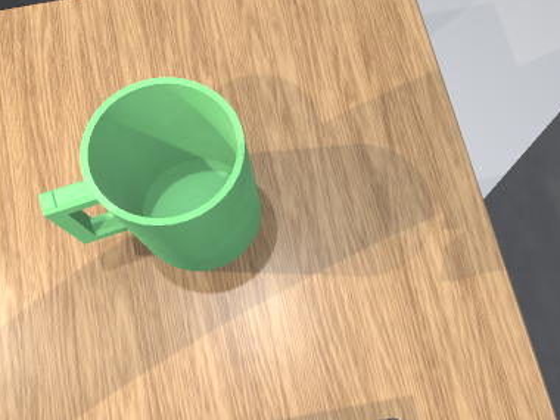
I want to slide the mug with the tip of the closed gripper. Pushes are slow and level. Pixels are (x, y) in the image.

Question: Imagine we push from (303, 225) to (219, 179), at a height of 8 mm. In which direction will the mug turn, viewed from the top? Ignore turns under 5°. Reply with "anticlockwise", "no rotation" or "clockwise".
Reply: anticlockwise
